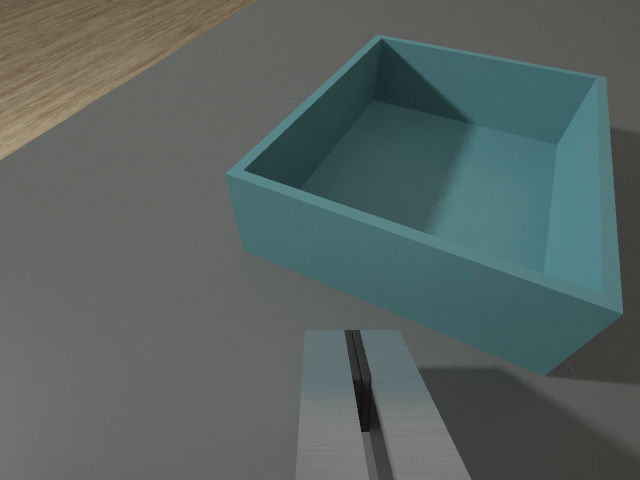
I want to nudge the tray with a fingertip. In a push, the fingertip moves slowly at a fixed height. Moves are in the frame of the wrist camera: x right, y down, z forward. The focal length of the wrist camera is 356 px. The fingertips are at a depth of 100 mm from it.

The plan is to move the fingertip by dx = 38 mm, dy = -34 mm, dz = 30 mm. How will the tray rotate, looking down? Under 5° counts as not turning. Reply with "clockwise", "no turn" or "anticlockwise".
anticlockwise

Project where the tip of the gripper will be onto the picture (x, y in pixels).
[447, 234]

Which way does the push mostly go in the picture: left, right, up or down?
up

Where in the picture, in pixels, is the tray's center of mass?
[433, 169]

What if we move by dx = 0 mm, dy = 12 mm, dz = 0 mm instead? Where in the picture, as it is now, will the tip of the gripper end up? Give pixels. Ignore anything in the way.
[351, 393]

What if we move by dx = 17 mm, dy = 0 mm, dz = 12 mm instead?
[402, 340]

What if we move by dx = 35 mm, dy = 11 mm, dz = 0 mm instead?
[476, 391]

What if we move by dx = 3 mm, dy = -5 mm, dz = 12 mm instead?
[357, 325]
